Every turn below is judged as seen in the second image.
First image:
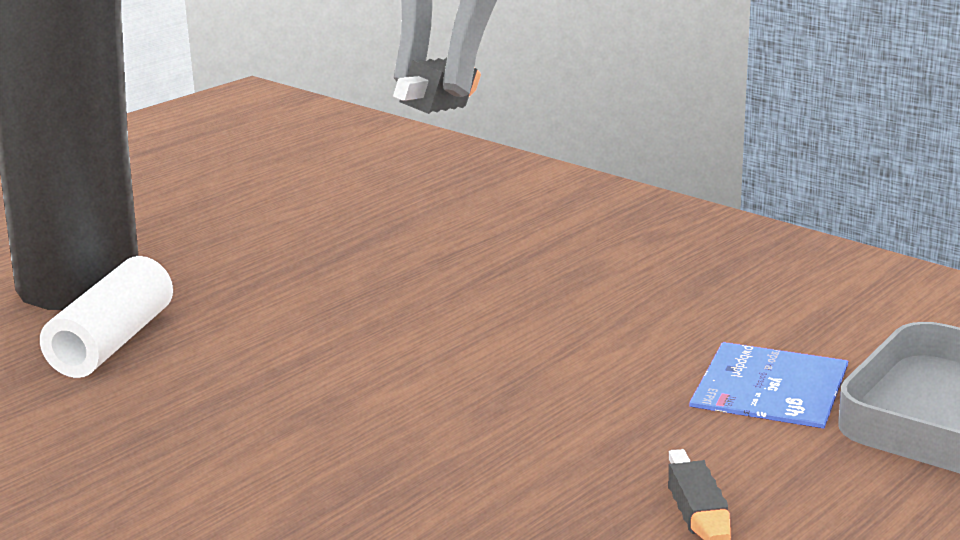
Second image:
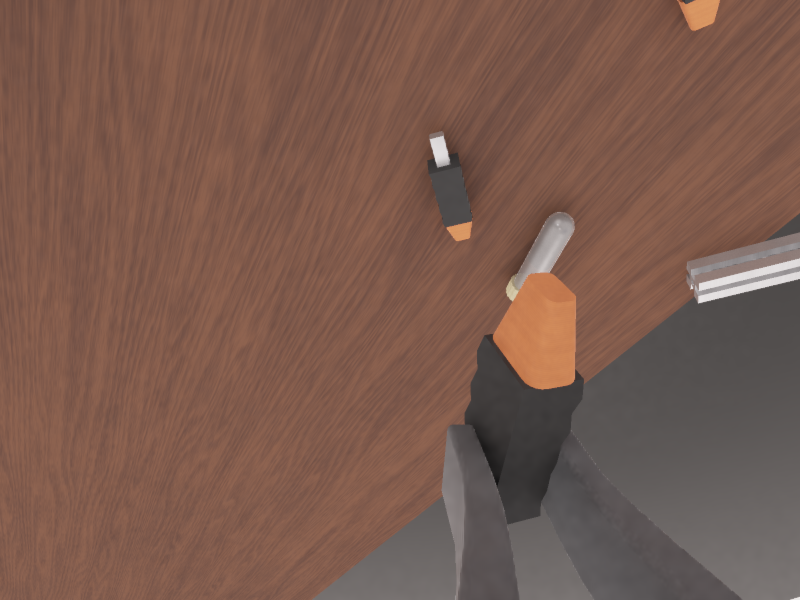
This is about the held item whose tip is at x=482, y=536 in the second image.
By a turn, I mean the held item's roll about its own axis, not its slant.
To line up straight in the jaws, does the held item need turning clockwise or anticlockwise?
clockwise
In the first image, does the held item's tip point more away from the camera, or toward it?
toward
